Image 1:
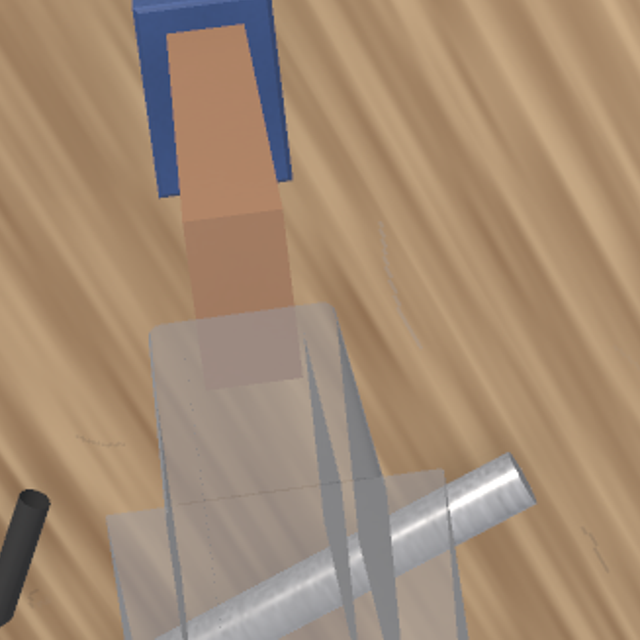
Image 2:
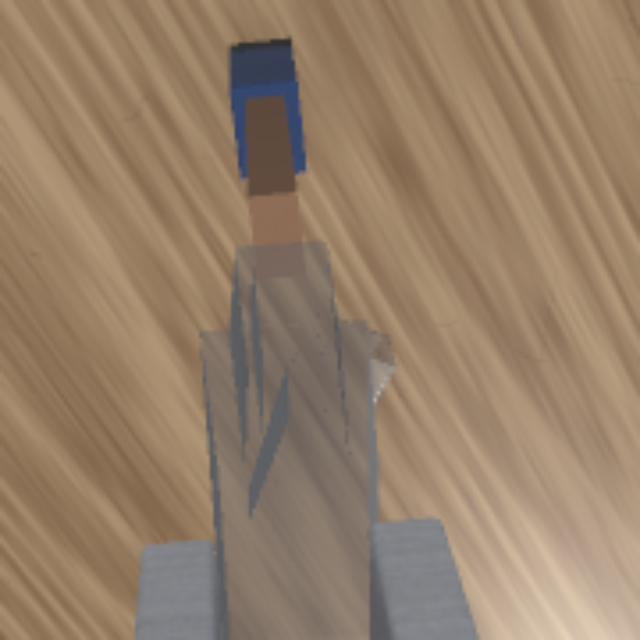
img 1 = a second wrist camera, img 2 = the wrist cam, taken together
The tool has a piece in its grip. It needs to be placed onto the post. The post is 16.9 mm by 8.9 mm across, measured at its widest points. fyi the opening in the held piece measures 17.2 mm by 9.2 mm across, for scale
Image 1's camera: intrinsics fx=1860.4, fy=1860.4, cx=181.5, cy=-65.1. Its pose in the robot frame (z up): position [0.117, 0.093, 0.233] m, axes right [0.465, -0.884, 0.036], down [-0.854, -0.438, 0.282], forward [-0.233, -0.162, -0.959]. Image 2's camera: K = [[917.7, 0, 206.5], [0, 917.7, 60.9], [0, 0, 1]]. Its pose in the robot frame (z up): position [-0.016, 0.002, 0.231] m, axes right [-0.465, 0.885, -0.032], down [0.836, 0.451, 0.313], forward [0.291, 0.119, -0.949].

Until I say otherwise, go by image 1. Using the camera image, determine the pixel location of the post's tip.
[243, 301]
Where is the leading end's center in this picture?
[255, 436]
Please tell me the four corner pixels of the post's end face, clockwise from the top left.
[182, 222], [282, 208], [303, 377], [205, 390]
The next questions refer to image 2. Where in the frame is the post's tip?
[277, 236]
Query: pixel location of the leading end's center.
[286, 306]
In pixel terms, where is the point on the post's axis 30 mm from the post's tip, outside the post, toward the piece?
[285, 335]
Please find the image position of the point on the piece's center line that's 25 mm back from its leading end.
[290, 407]
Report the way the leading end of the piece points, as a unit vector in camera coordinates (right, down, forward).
[0.06, -0.28, 0.96]
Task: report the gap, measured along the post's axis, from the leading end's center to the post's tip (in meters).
0.022
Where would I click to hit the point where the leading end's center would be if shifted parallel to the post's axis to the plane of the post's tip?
[280, 236]
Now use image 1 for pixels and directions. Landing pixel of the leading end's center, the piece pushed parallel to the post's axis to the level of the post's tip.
[236, 301]
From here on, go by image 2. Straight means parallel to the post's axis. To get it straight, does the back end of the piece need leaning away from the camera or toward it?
Away from the camera
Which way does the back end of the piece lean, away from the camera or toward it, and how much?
Toward the camera, 2 degrees.
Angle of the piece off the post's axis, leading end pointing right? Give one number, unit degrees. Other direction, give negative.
2
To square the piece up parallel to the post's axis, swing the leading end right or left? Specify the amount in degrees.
2 degrees left
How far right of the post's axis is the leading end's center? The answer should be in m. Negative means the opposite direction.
0.001
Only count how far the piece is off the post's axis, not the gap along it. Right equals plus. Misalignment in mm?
1 mm
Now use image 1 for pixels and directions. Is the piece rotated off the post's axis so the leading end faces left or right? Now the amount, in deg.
1 degree left
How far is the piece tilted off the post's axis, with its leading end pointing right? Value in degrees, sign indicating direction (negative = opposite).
-1
